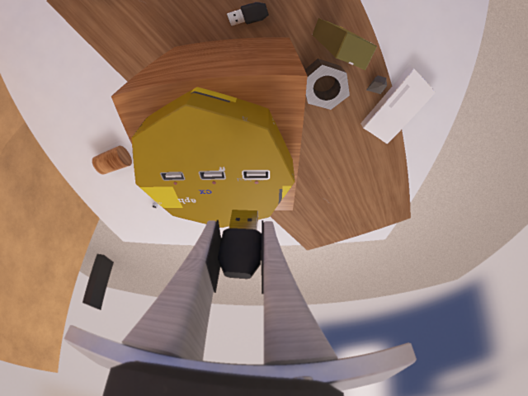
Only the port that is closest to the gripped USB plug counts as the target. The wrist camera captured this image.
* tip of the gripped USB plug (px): (245, 212)
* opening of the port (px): (256, 174)
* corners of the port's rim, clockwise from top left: (243, 171), (268, 171), (268, 178), (243, 178)
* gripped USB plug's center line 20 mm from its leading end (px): (240, 250)
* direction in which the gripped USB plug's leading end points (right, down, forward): [0.05, -0.72, 0.69]
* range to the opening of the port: 11.2 cm
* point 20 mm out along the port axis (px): (254, 206)
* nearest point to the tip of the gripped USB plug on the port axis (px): (254, 207)
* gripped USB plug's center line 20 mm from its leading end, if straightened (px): (242, 252)
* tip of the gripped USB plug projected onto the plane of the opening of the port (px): (248, 180)
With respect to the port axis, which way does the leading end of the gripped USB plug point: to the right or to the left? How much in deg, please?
2.0° right
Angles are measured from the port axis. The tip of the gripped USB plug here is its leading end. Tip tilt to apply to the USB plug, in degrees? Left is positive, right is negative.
+2.0°
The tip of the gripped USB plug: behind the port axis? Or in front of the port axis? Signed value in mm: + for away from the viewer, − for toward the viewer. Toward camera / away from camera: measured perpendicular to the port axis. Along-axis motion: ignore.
5.0
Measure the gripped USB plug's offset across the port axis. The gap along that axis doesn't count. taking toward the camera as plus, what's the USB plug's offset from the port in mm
-5.0 mm
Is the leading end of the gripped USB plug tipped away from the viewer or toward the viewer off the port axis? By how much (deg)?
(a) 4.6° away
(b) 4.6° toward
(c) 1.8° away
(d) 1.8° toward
a
